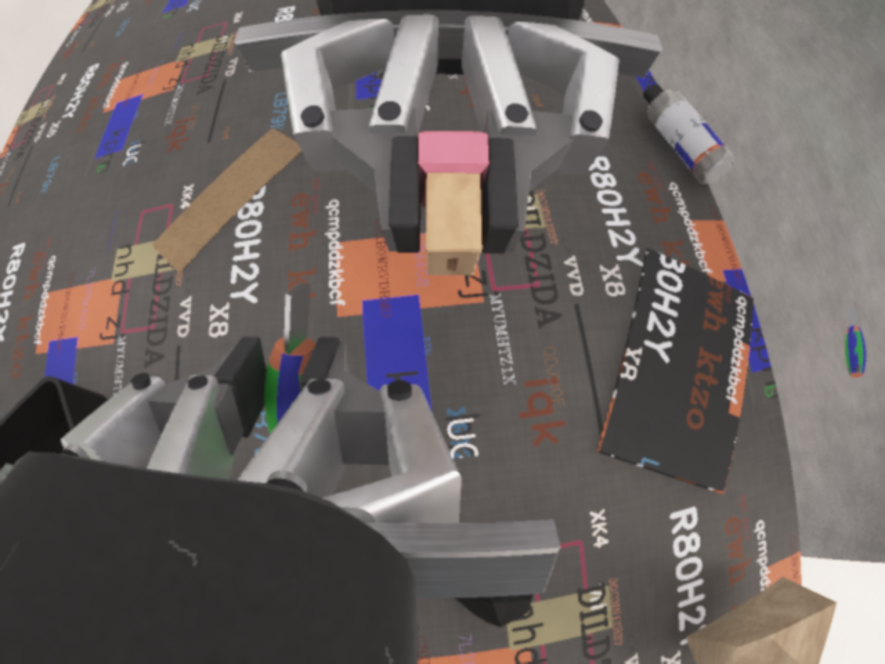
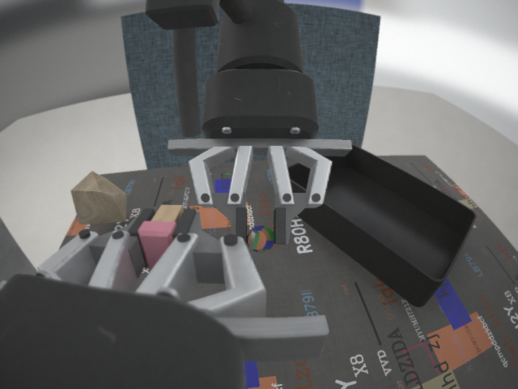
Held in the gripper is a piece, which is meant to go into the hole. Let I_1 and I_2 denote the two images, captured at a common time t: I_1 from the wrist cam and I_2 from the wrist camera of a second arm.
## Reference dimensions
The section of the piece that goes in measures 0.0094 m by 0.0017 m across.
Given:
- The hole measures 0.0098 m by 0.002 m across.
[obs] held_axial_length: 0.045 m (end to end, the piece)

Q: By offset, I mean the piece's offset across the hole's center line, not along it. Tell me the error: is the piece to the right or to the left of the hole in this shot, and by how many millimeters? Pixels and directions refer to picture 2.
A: To the right, 34.9 millimeters
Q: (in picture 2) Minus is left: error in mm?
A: 34.9 mm
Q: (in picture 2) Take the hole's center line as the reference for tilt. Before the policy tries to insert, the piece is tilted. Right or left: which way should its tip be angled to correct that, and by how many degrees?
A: Right, 18 degrees
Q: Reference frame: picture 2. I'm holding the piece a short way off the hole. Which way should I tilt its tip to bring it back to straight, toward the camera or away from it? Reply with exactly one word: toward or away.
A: away
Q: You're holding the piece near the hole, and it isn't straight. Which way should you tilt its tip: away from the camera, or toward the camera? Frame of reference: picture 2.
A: away
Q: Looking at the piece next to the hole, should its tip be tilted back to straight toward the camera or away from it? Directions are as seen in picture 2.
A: Its tip should be tilted back away from the camera.
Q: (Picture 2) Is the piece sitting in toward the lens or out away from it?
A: out
